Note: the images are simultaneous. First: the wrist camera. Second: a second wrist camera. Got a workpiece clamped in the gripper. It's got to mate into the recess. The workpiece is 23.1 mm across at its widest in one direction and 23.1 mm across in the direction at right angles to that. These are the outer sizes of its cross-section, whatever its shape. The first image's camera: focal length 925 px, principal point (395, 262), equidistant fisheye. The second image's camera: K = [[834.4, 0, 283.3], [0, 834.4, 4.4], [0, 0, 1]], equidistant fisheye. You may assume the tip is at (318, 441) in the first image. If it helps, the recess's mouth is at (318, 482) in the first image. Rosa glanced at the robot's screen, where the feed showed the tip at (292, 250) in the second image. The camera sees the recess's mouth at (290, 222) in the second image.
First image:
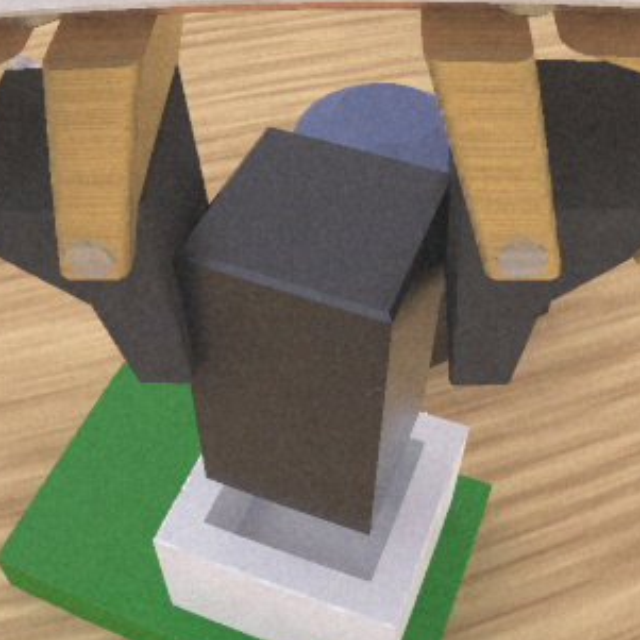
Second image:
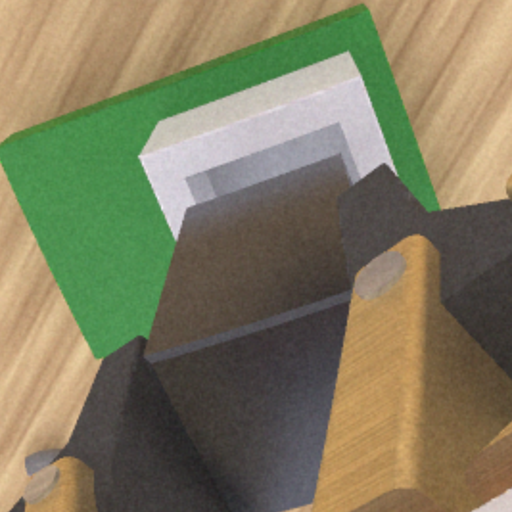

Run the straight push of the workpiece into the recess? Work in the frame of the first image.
Yes. It's lined up and straight, so guide it straight in.
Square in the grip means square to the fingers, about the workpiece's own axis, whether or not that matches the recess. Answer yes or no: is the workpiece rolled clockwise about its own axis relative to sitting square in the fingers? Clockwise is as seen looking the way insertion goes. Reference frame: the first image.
yes
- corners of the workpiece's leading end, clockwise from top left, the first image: (276, 361), (417, 406), (366, 532), (212, 478)
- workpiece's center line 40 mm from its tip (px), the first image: (322, 227)
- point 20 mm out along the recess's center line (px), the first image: (319, 401)
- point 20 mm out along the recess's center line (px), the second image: (292, 276)
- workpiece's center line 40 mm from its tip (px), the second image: (299, 405)
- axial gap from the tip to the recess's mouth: 10.7 mm
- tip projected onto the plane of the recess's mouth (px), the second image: (290, 223)
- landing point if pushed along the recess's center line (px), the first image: (317, 482)
